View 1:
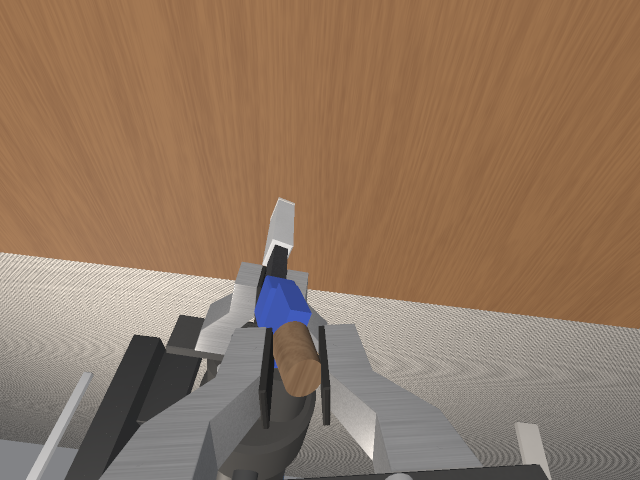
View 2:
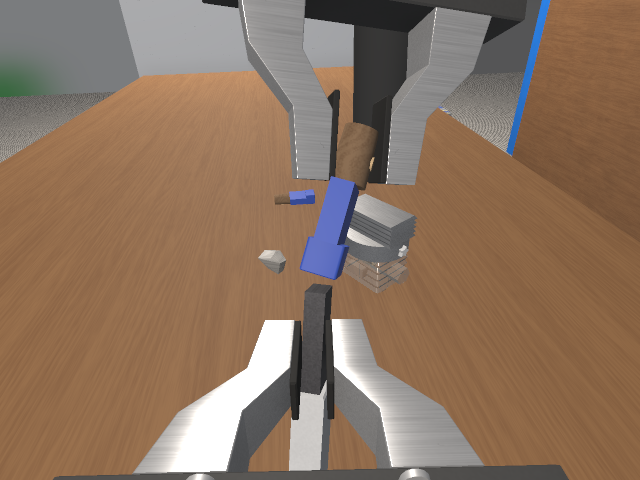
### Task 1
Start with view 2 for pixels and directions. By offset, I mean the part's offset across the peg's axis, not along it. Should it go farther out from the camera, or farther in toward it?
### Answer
Farther in toward the camera, 1.6 mm.
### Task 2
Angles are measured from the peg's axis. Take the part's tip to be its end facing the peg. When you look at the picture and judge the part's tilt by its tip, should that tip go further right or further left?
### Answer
The tip should go further right.
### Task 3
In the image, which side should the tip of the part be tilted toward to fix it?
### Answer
Right
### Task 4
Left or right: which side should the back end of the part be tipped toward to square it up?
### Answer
Left
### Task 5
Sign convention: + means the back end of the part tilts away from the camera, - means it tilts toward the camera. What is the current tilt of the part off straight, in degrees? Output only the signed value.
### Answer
+5
